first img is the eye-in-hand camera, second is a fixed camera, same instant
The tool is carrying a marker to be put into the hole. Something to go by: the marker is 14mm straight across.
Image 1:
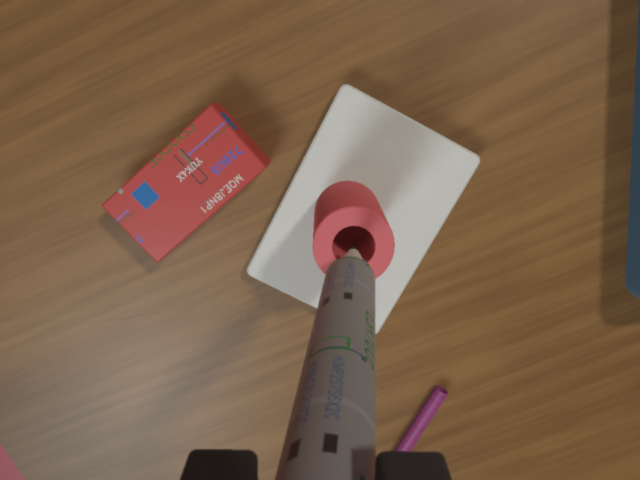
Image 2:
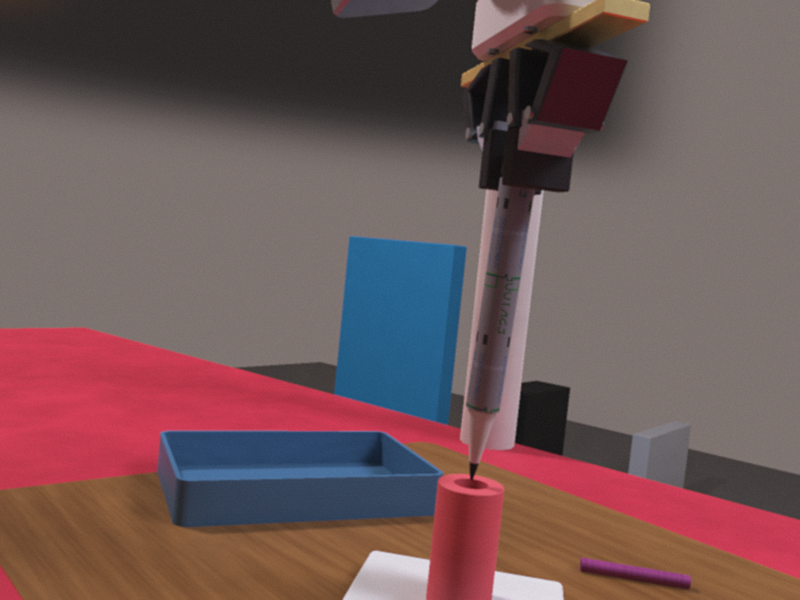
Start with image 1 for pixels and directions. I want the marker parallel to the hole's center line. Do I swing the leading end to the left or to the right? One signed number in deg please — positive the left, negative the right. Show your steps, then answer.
Leading end at (353, 248)
50 mm back along its center line: (346, 307)
If it were straight, that would be at (365, 306)
The difference has a component of 18.3 px to the left
At about 4.1 px/mm, that's 18.3 / 4.1 = 4.5 mm
Its tail end leans asin(4.5 / 50) = 5° that way, so its leading end points to the right
Answer: 5
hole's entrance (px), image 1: (353, 246)
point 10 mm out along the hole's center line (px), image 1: (355, 255)
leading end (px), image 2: (471, 479)
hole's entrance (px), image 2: (471, 483)
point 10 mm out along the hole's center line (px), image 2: (473, 460)
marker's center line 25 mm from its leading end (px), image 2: (480, 421)
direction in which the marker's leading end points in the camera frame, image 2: [-0.13, 0.98, 0.15]
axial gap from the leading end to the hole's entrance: 1.9 mm
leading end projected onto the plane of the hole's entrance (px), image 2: (471, 483)
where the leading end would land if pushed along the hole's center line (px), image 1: (353, 246)
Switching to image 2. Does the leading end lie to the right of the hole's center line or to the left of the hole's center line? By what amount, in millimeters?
0.1 mm left
